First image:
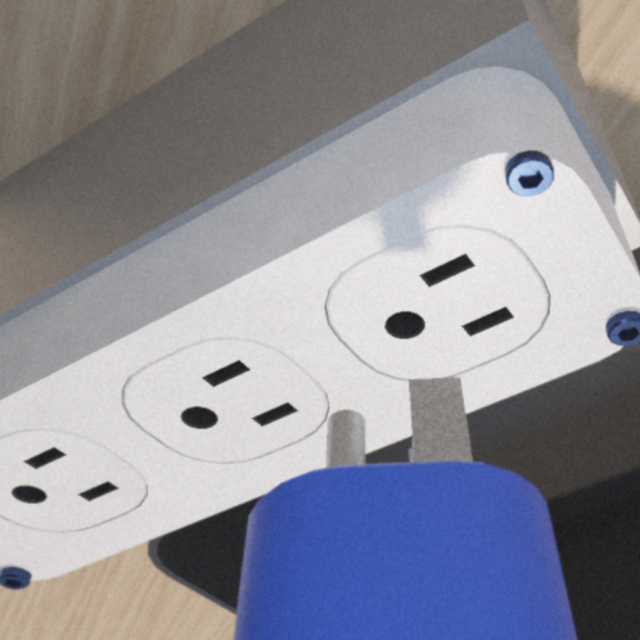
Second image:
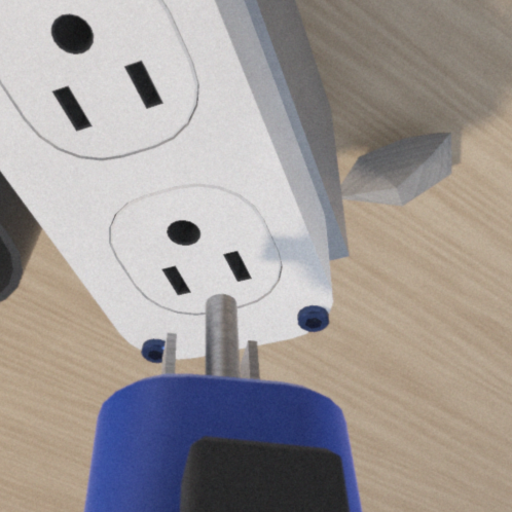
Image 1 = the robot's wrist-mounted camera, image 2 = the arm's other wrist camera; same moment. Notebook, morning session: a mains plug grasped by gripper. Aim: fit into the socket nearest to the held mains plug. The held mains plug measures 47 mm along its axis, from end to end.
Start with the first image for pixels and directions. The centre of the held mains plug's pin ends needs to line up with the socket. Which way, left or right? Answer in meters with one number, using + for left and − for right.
-0.0071
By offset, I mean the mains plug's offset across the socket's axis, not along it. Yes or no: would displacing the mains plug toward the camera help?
No
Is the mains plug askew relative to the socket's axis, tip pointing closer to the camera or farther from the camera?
Farther
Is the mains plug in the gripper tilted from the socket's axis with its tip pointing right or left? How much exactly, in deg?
Left, 1°
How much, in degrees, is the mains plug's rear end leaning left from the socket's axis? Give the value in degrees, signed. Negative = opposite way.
-1
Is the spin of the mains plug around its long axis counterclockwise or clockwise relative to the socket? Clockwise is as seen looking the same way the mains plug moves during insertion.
Clockwise
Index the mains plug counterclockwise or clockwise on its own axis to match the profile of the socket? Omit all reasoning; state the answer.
Counterclockwise
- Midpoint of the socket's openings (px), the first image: (438, 310)
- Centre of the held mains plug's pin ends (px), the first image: (393, 417)
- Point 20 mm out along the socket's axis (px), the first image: (448, 418)
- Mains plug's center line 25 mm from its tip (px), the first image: (401, 603)
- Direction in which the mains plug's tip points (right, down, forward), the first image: [-0.05, -0.59, 0.80]
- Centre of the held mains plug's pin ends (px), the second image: (214, 327)
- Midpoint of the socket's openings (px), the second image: (196, 255)
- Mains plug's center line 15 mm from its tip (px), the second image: (215, 413)
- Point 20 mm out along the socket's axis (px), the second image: (184, 339)
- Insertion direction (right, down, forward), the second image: [0.06, -0.64, 0.77]
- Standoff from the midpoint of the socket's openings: 0.0226 m
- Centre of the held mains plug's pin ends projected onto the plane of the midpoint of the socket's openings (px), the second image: (223, 230)
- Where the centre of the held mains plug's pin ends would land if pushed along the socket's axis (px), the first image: (389, 292)
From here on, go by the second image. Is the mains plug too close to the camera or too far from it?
Too close
